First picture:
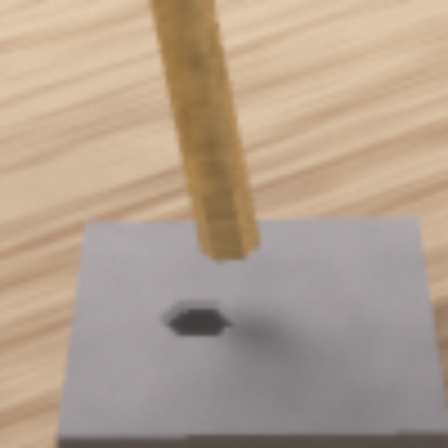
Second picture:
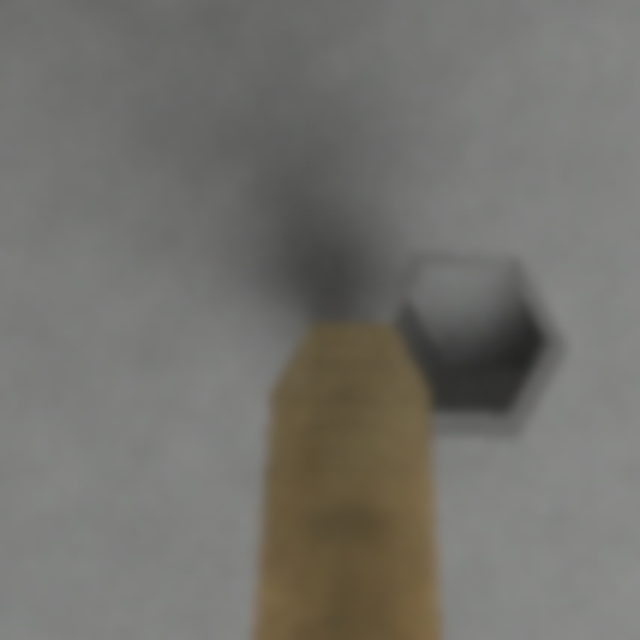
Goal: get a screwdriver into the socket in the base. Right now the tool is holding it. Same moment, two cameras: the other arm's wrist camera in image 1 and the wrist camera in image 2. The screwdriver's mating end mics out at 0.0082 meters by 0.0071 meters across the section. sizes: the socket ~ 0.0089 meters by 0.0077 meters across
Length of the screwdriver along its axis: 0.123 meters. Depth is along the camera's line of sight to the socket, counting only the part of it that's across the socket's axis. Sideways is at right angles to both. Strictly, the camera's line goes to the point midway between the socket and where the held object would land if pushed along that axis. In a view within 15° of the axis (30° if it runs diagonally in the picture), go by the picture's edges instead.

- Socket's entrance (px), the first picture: [198, 317]
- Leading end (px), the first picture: [231, 250]
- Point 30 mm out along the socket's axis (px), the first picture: [189, 115]
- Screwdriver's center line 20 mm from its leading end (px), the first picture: [203, 113]
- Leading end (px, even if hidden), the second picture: [350, 389]
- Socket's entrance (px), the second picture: [465, 345]
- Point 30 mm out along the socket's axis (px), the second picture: [389, 521]
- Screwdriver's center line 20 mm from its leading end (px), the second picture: [348, 535]
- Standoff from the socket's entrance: 10.2 mm
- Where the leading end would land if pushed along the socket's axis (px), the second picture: [378, 335]
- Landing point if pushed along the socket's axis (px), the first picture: [233, 318]
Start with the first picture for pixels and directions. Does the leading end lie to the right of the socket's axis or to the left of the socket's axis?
Right
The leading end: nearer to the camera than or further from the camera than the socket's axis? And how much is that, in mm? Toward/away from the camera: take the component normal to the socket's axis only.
0.5 mm nearer
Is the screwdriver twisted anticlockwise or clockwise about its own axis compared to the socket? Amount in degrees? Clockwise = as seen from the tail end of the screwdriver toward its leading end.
1° clockwise
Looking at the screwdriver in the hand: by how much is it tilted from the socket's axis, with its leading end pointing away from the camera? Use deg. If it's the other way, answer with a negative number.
-3
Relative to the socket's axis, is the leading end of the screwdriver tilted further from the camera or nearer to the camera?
Nearer
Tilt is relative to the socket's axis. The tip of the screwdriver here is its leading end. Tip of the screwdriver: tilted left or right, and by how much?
Right by 8°
